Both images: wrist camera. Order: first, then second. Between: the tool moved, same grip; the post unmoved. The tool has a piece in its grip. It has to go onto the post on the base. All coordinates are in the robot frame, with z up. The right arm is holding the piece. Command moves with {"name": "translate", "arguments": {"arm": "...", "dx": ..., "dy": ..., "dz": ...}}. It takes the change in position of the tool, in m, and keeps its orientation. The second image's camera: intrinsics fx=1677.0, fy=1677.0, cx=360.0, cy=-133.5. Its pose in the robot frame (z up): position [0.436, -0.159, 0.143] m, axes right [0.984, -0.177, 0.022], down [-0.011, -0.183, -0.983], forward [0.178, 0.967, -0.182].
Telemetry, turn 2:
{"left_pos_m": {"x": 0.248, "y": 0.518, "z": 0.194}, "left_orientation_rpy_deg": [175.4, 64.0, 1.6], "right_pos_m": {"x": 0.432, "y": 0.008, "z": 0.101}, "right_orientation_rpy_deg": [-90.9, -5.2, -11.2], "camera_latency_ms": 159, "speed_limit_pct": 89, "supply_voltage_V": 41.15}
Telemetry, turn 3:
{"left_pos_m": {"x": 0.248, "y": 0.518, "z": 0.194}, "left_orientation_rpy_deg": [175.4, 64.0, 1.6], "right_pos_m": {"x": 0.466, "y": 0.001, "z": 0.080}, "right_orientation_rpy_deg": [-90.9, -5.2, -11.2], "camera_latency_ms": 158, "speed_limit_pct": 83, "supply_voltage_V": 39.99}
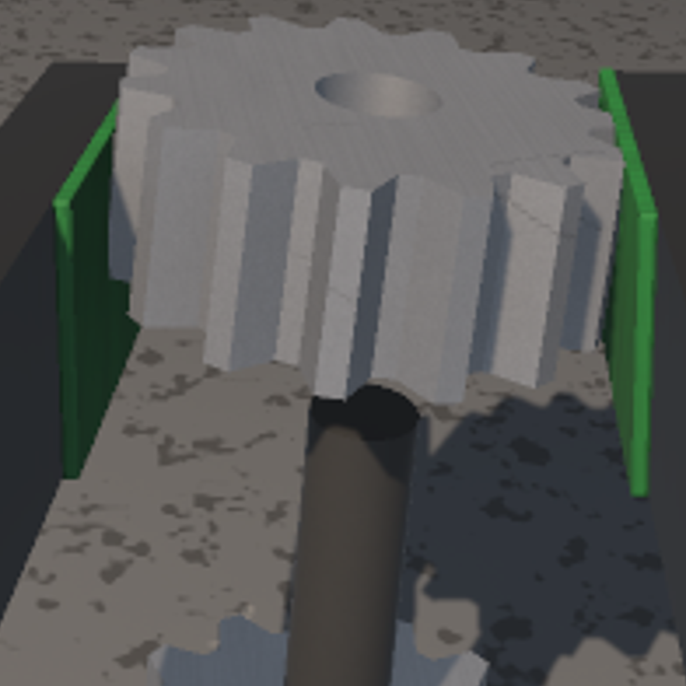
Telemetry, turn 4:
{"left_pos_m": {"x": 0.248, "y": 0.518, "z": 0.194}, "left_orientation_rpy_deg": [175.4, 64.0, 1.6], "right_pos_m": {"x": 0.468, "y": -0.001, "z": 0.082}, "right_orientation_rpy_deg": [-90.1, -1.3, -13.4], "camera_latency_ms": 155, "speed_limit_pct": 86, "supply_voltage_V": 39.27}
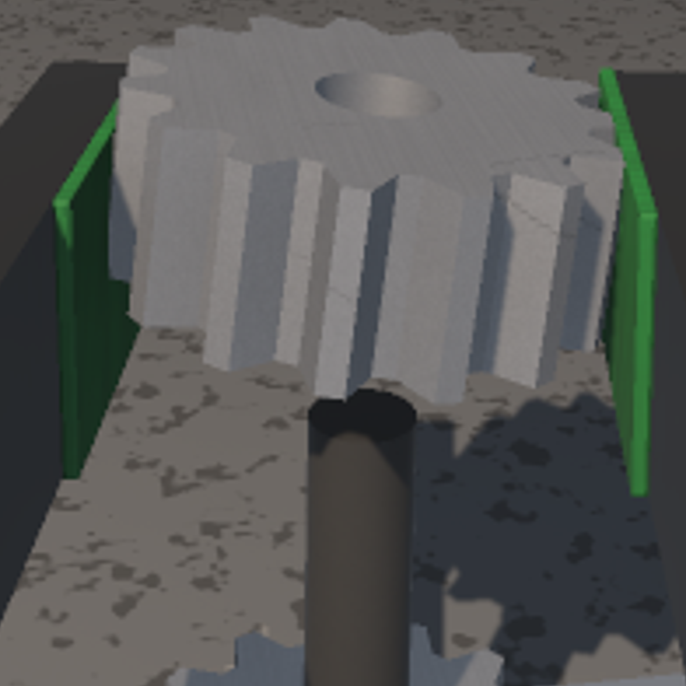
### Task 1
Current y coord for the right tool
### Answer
-0.001
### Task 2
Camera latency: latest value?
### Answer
155 ms
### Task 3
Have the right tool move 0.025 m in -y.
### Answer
{"name": "translate", "arguments": {"arm": "right", "dx": 0.000, "dy": -0.025, "dz": 0.000}}
